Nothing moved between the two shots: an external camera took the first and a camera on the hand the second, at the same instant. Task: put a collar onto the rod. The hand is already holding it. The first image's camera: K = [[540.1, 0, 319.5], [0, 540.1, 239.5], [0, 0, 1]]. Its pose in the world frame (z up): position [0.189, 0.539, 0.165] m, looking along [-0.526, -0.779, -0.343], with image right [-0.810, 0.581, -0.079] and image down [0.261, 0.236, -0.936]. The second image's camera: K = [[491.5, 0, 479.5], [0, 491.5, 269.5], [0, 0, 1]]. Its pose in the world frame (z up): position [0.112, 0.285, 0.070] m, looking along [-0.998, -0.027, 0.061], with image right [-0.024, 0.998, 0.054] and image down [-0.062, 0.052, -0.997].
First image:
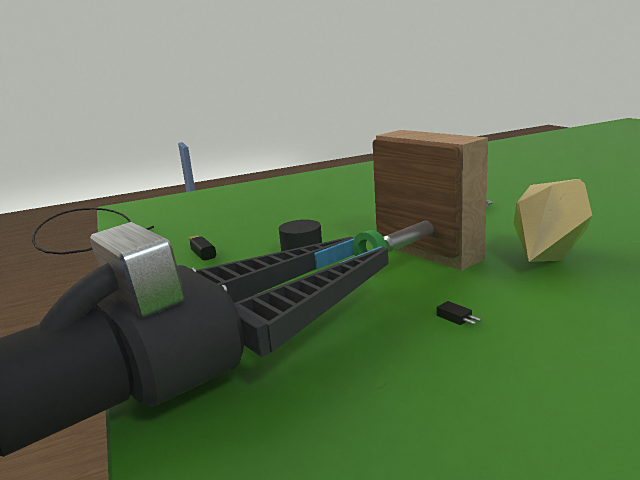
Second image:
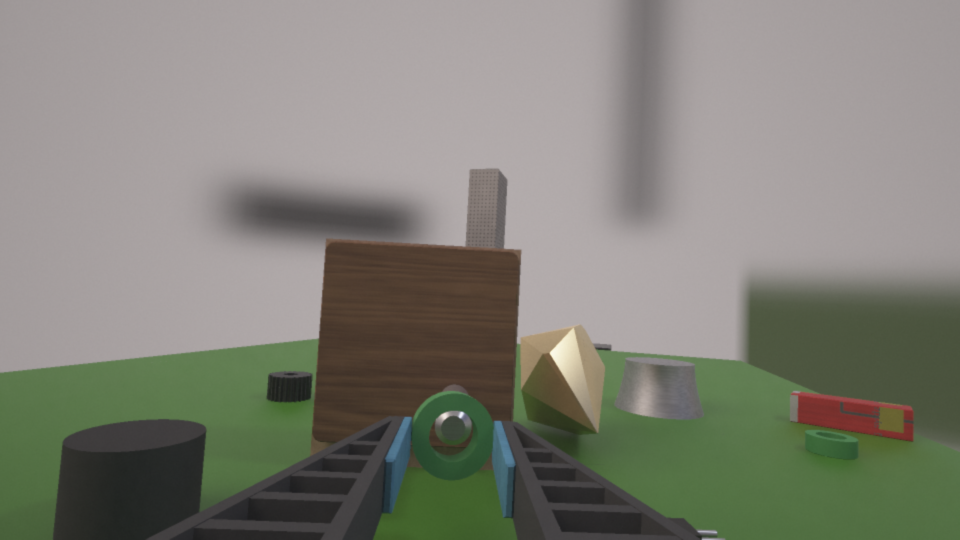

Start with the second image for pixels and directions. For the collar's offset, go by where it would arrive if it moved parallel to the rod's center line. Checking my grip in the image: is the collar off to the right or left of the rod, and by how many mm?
Left, 0.8 mm
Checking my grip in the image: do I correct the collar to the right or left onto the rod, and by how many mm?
Right, 0.8 mm
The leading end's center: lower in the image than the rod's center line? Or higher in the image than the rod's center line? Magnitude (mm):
1.8 mm higher
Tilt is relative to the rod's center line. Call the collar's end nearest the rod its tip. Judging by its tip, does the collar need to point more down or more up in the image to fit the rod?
up
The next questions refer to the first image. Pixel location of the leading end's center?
(373, 246)
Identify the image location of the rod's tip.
(385, 244)
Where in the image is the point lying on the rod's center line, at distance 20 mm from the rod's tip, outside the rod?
(364, 253)
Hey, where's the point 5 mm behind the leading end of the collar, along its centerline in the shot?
(369, 248)
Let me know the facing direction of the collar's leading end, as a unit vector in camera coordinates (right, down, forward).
[0.69, -0.20, 0.70]
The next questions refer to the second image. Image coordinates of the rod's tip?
(453, 428)
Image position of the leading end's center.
(450, 431)
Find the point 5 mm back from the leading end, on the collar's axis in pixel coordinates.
(452, 434)
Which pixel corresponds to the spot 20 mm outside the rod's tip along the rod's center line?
(452, 447)
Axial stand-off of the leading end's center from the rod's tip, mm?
10.6 mm
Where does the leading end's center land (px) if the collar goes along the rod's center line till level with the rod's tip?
(450, 422)
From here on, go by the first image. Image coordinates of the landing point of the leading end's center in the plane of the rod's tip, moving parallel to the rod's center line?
(384, 242)
